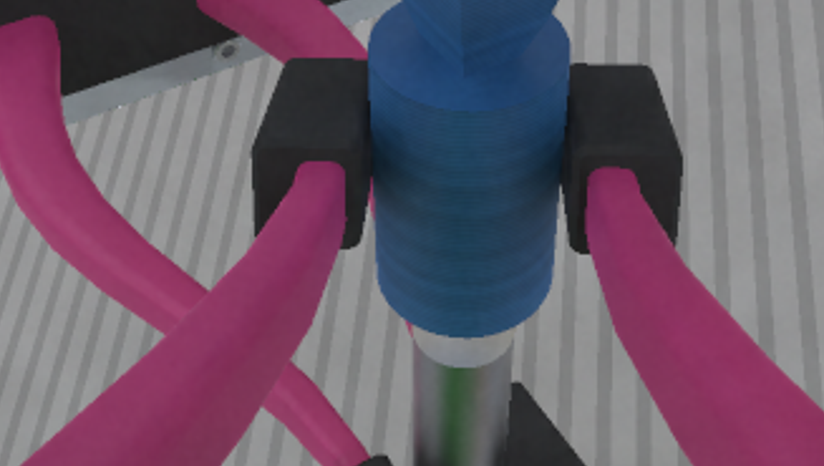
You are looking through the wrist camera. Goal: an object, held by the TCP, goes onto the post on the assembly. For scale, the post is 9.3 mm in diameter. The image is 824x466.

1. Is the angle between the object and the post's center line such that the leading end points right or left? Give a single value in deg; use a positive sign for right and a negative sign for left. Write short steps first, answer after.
Leading end at (464,269)
20 mm back along its center line: (468,84)
If it were straight, that would be at (471,86)
The difference has a component of 2.8 px left
At about 13.56 px/mm, that's 2.8 / 13.56 = 0.2 mm
Its tail end leans asin(0.2 / 20) = 1° that way, so its leading end points right
Answer: 1
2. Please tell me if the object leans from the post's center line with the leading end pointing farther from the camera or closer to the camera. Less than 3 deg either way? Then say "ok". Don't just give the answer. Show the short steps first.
If it were straight, the object would be seen about 41° from end-on
It's seen about 42° from end-on
Its tail end leans 42 - 41 = 1° farther from the camera, so its leading end points closer to the camera
Answer: ok
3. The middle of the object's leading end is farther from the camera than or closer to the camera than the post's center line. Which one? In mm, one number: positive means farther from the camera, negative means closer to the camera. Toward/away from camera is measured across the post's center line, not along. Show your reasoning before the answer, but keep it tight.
Leading end at (464,269), post at (463,325)
Gap along the axis ≈ 10.8 mm
Pushed straight on, it lands at (461,352)
Its miss has a component of 27.1 px closer to the camera
Scale that way ≈ 9.16 px/mm
Offset = 27.1 / 9.16 = 3.0 mm
Answer: -3.0
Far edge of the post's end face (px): (464,284)
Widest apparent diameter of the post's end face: 103 px
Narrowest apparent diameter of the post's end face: 83 px
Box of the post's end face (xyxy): [412, 285, 514, 367]
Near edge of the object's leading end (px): (462,340)
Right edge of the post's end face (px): (514,327)
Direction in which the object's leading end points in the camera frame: [-0.01, 0.82, 0.58]
